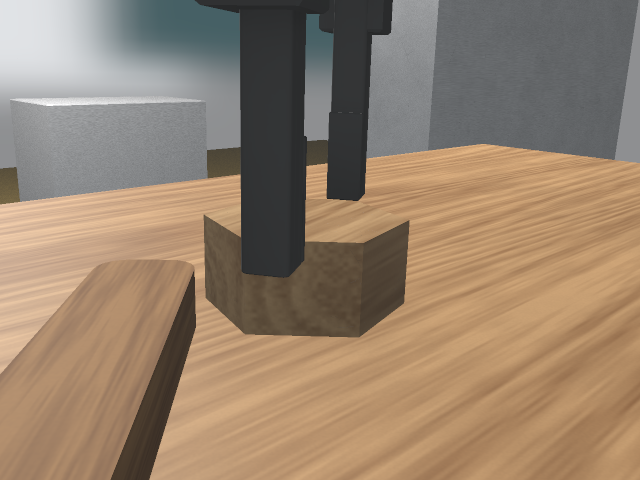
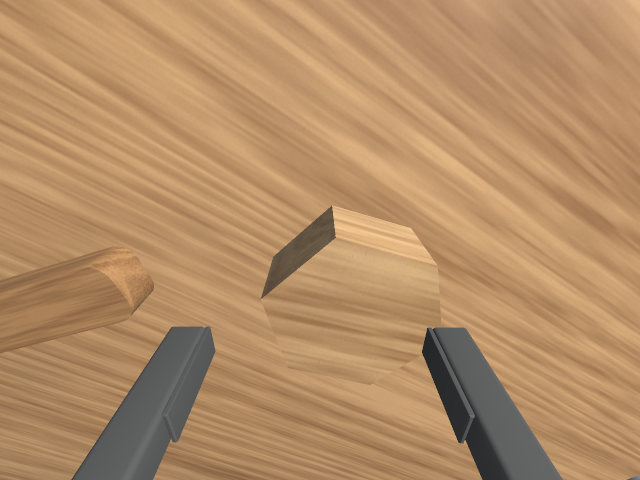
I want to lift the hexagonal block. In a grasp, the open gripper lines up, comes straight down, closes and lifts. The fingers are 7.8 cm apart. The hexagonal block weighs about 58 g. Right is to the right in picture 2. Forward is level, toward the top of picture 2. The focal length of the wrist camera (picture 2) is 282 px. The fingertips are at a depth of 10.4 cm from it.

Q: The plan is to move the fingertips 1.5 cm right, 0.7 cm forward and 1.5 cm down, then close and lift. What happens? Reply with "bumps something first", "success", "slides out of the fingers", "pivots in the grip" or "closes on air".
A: success

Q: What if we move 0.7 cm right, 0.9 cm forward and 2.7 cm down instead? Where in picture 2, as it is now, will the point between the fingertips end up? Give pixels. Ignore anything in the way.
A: (335, 277)

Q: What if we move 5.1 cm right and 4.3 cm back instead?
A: (435, 412)

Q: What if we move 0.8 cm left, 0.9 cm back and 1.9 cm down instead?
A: (300, 321)

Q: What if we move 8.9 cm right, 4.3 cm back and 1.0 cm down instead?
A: (508, 390)
